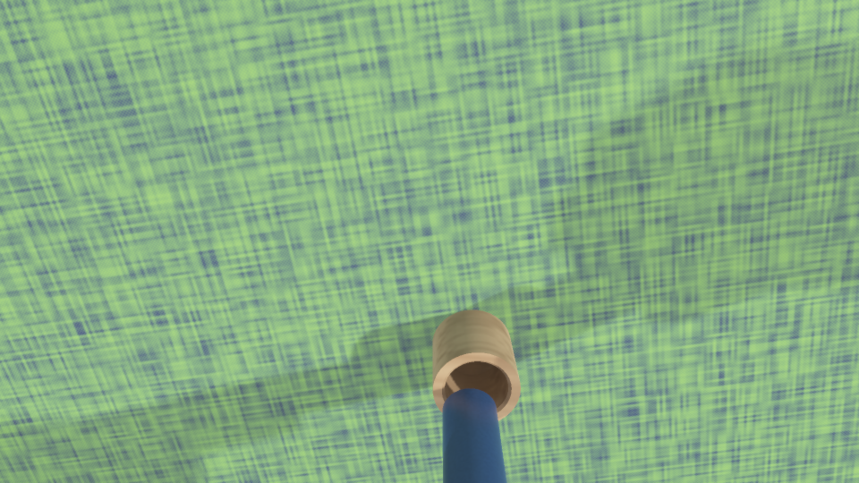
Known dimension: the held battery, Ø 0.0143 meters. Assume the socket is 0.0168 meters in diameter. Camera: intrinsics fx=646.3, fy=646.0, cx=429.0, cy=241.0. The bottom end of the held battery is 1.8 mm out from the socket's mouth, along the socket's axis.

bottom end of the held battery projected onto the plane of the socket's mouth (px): (469, 406)
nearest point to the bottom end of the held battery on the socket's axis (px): (477, 394)
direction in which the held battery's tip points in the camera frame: [0.01, -0.36, 0.93]
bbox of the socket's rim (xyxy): [444, 363, 508, 416]
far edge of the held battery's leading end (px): (471, 432)
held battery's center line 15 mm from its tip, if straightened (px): (472, 449)
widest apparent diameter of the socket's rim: 64 px
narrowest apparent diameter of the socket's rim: 53 px
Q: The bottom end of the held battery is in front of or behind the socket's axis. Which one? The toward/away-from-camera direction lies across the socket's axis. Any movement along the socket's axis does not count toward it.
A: behind
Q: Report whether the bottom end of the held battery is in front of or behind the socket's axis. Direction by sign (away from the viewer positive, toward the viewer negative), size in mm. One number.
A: +4.9
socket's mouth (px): (476, 390)
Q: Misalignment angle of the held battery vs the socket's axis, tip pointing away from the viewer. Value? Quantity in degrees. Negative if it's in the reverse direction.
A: +1
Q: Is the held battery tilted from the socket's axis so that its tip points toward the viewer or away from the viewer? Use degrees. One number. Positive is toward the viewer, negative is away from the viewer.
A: -1
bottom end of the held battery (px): (469, 410)
